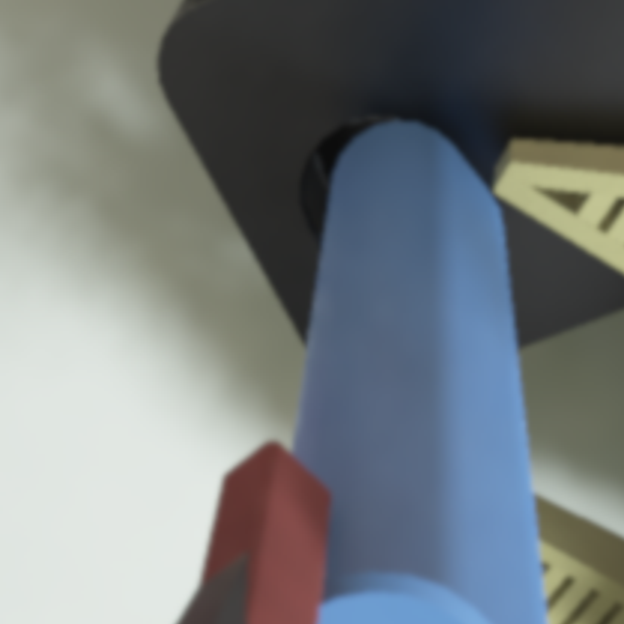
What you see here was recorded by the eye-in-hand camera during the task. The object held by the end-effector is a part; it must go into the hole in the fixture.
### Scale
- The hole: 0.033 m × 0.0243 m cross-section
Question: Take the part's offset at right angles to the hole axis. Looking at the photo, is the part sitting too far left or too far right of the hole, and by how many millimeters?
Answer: Too far right, 4 mm

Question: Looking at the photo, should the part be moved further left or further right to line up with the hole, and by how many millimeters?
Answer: Further left, 4 mm

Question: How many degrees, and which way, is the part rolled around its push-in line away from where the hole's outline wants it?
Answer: 15° counterclockwise.

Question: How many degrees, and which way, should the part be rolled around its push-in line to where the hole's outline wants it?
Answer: 15° clockwise.

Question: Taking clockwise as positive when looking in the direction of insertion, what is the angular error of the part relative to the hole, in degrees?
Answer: -15°

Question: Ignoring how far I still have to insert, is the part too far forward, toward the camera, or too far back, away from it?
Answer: It's too far forward.

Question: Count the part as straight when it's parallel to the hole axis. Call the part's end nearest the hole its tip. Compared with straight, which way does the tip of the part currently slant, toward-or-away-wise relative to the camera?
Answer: Away from the camera

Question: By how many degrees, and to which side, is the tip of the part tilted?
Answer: 2° to the left

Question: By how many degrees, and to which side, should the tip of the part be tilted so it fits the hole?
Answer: 2° to the right
